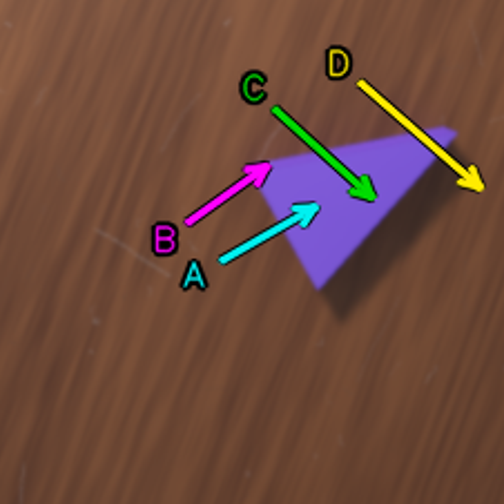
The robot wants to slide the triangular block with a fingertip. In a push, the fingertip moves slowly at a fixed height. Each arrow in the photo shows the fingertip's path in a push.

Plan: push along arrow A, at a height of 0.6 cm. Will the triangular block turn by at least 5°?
No
